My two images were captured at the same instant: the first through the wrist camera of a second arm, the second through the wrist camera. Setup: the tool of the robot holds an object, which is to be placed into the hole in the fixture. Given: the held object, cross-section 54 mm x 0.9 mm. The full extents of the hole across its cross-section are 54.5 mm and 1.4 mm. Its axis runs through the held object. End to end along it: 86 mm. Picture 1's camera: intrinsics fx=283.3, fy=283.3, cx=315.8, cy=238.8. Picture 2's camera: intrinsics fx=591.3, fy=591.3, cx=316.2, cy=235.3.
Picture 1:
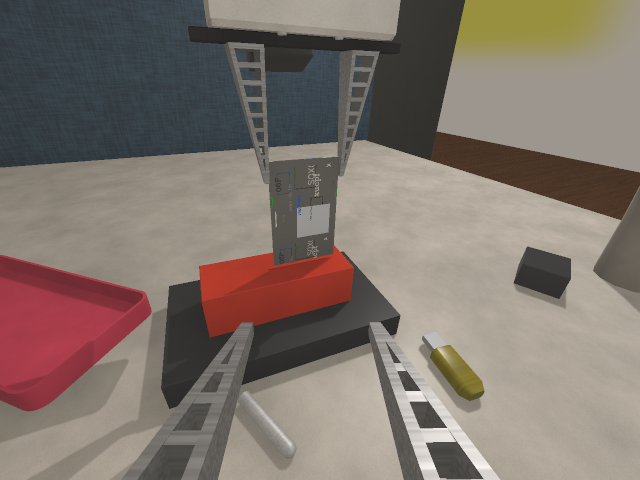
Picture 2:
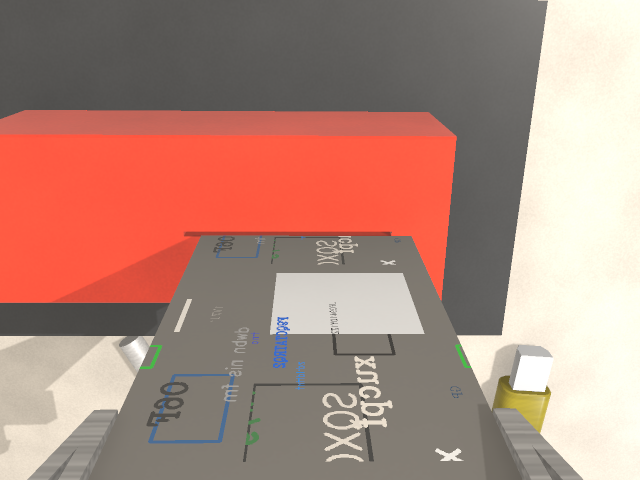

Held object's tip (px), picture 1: (304, 259)
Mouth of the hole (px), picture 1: (299, 263)
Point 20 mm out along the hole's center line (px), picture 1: (299, 243)
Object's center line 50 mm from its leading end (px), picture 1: (304, 205)
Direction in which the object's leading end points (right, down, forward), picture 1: [-0.02, 0.87, 0.49]
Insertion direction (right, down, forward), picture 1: [-0.02, 0.87, 0.49]
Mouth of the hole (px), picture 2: (287, 234)
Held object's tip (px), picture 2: (306, 237)
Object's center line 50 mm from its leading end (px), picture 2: (306, 338)
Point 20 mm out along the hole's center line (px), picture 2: (285, 265)
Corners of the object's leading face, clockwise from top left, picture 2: (206, 235), (405, 235), (405, 238), (206, 238)
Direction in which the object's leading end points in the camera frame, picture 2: [-0.02, -0.36, 0.93]
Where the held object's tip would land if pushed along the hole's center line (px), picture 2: (306, 233)
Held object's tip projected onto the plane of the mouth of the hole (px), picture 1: (304, 262)
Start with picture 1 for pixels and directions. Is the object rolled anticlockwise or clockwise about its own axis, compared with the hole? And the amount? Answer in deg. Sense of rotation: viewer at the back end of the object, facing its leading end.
0 deg
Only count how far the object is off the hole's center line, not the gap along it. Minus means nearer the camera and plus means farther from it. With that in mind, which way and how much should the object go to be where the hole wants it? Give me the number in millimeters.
-1.9 mm
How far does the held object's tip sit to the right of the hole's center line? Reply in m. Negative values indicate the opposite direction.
+0.0045
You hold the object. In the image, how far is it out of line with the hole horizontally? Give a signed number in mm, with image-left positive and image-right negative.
-4.5 mm
